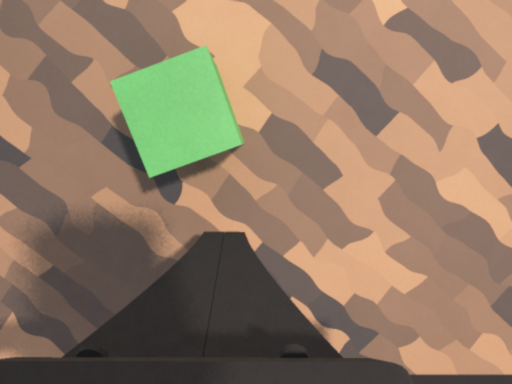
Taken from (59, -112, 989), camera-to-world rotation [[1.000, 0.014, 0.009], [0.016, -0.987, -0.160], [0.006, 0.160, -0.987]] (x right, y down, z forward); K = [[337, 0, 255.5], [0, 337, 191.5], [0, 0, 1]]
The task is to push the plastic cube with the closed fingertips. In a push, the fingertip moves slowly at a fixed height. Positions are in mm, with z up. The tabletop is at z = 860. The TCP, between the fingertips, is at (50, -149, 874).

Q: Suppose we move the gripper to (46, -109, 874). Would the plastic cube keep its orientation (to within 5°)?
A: No

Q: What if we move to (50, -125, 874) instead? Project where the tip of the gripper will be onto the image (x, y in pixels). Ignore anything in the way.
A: (224, 175)

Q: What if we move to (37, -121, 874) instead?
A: (188, 163)

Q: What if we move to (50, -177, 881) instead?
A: (223, 326)
